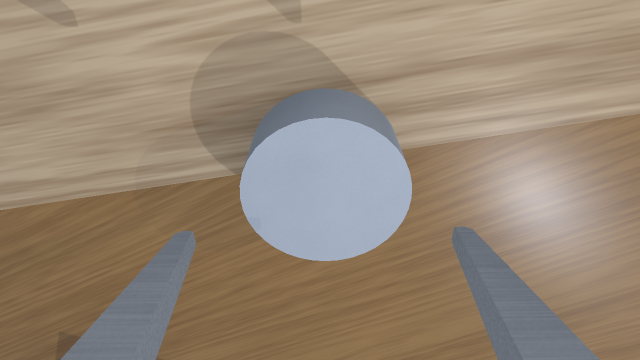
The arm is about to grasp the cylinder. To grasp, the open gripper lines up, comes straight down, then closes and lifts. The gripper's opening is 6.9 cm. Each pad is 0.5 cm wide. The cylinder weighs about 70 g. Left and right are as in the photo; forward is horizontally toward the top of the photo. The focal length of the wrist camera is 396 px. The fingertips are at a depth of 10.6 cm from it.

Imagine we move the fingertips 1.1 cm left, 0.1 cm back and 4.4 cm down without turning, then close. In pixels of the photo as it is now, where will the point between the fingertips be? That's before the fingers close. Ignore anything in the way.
(292, 160)

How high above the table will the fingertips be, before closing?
1.6 cm

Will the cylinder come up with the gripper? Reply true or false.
false

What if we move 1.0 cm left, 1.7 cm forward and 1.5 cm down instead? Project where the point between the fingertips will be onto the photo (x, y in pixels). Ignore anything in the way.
(285, 154)

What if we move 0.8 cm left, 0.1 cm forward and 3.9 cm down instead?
(300, 159)
